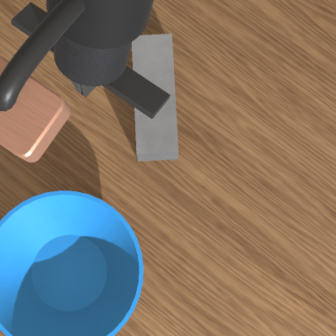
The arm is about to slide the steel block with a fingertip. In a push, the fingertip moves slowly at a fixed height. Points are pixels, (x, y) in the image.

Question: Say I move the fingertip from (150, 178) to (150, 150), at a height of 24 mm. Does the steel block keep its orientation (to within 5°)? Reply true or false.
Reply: true
